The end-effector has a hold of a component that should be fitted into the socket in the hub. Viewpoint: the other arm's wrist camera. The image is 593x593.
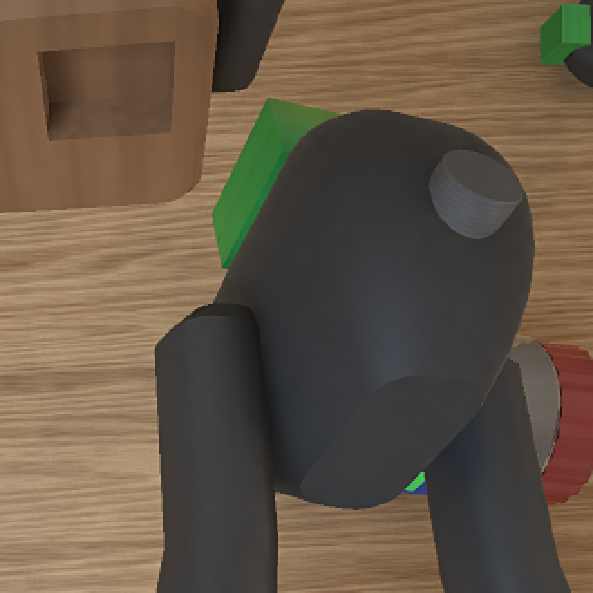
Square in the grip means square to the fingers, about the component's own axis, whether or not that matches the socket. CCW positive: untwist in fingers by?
-2°
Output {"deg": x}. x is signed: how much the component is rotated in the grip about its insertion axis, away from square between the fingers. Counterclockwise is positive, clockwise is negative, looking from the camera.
{"deg": 2}
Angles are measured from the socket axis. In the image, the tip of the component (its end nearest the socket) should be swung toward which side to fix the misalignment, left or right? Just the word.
right
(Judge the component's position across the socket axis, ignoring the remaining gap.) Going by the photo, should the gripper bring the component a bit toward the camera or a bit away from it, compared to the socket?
A bit away from the camera, 7.6 mm.
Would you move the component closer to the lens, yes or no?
No
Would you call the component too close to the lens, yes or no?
Yes
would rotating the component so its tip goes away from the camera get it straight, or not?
no
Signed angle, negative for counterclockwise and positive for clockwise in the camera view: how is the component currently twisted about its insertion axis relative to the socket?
19°
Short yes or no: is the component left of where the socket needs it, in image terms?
No
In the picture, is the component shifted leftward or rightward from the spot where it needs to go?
It's shifted rightward.
